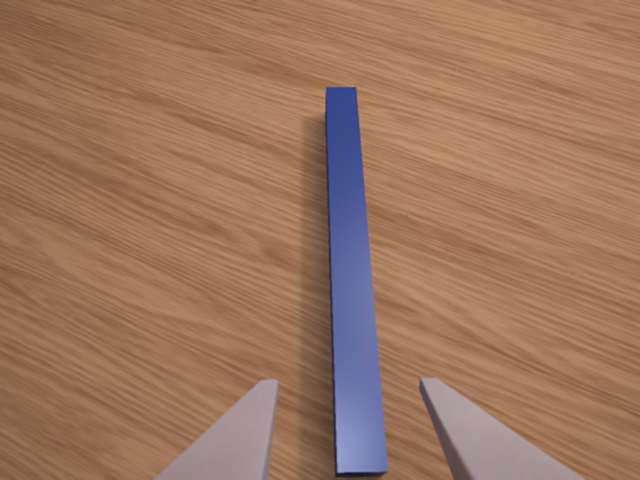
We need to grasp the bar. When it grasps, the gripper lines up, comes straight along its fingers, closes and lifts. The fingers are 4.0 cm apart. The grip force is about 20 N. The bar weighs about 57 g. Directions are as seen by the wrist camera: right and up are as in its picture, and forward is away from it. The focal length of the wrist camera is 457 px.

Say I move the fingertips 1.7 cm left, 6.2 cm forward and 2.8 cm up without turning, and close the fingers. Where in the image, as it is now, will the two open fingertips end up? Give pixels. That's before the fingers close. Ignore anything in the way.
[252, 270] and [347, 270]

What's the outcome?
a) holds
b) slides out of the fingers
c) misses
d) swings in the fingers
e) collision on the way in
e

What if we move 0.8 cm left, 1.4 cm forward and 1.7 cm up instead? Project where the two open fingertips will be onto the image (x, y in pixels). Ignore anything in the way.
[255, 316] and [382, 315]

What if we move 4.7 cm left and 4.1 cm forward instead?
[161, 350] and [268, 349]
